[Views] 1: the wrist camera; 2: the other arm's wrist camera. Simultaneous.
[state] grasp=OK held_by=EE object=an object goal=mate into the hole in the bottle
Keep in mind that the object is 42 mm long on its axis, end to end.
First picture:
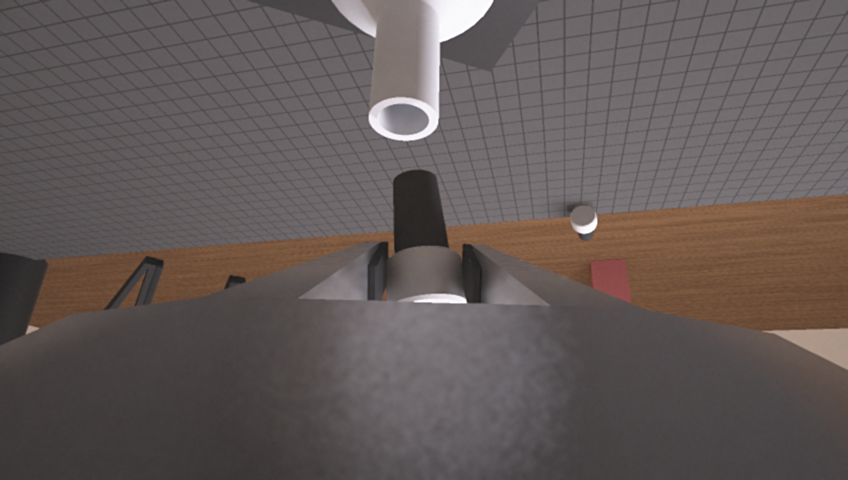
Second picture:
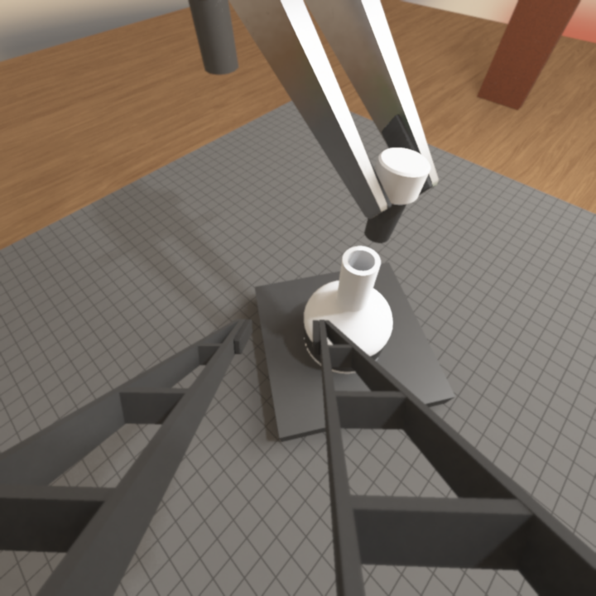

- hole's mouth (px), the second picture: (361, 260)

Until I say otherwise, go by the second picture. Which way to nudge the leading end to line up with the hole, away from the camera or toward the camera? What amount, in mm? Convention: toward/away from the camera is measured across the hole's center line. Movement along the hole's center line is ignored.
1.7 mm toward

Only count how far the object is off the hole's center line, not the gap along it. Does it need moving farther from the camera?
No.
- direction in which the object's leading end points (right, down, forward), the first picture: [-0.09, -0.91, 0.40]
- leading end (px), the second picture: (376, 234)
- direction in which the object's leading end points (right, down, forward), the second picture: [-0.08, 0.60, 0.80]

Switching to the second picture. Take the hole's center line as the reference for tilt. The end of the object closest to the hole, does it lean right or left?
It leans left.

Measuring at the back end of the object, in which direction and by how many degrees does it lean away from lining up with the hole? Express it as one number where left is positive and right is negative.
-4°

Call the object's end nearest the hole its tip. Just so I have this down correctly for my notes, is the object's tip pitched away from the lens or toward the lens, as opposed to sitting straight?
Toward

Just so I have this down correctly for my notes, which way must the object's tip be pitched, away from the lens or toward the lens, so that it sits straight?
Away
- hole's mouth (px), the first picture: (403, 120)
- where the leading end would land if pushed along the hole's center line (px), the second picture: (369, 260)
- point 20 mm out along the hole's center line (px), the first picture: (400, 173)

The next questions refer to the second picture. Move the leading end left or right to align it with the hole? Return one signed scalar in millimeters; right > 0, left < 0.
-4.8

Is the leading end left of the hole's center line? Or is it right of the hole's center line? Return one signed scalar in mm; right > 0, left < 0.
4.8
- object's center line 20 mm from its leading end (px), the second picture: (388, 202)
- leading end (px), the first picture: (415, 181)
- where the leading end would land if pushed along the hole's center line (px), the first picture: (417, 125)
